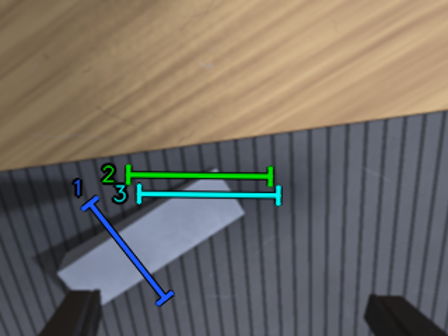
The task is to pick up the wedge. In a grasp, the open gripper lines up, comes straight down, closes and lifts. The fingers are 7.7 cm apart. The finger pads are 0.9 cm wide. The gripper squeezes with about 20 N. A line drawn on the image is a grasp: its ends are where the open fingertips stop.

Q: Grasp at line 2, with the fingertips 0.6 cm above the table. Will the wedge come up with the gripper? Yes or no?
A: No
